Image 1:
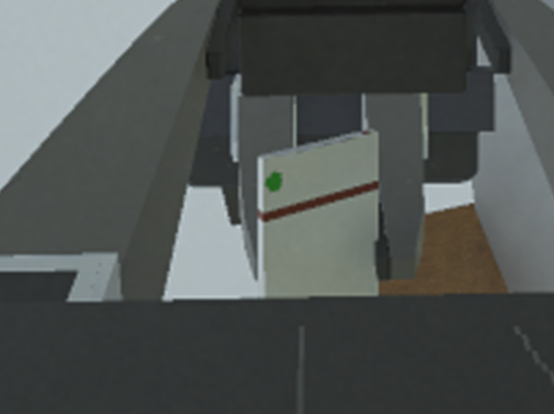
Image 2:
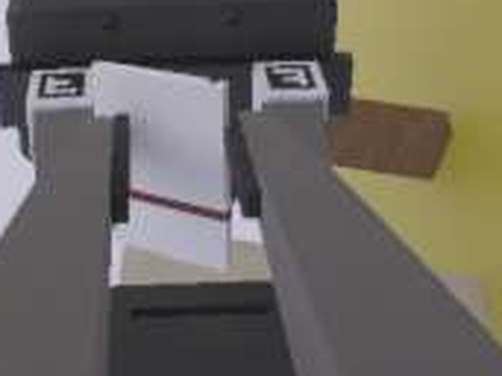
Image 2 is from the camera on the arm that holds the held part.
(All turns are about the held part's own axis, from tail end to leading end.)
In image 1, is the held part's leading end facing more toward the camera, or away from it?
toward
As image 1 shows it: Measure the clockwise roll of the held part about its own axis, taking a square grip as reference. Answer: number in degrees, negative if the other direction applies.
-32
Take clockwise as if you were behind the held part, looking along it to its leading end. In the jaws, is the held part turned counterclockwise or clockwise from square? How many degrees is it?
clockwise, 32°
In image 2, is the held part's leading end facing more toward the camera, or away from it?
away
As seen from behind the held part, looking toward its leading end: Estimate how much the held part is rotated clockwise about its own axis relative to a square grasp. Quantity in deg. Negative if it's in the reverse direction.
32
